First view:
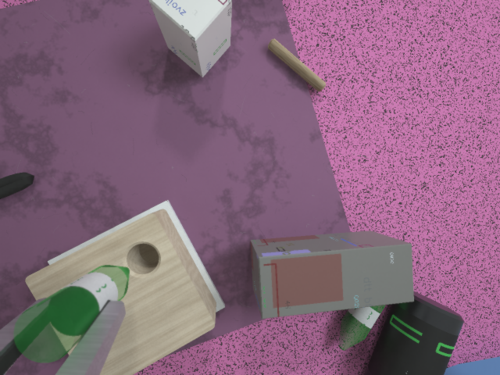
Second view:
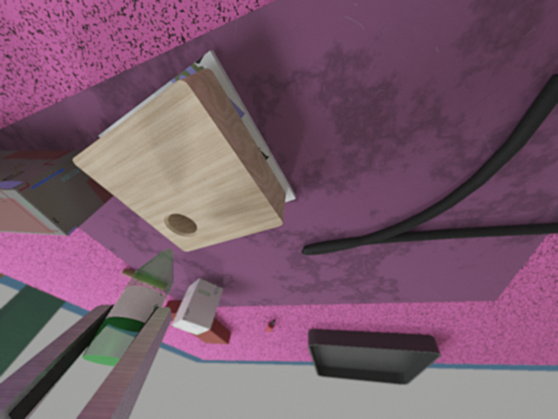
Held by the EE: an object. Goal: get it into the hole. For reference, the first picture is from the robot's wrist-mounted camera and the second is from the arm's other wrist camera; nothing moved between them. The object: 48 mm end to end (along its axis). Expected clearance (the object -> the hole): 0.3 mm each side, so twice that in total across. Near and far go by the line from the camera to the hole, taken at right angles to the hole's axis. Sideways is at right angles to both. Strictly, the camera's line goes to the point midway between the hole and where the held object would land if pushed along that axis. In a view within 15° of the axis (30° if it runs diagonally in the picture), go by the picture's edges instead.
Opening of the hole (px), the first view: (141, 259)
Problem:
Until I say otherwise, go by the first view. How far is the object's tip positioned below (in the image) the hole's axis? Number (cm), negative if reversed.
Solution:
0.0
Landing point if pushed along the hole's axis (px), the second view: (184, 226)
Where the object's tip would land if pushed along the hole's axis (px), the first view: (138, 259)
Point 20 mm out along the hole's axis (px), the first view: (127, 272)
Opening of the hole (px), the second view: (181, 225)
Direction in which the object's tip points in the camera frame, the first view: [-0.04, -0.02, 1.00]
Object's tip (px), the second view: (169, 251)
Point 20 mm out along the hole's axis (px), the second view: (164, 253)
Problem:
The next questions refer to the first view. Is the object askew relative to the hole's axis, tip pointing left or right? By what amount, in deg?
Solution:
4 degrees right
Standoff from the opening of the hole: 1.8 cm
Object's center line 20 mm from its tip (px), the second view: (150, 286)
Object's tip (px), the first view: (125, 271)
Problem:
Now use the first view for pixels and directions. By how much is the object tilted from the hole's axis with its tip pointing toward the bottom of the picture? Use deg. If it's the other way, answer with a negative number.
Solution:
-1
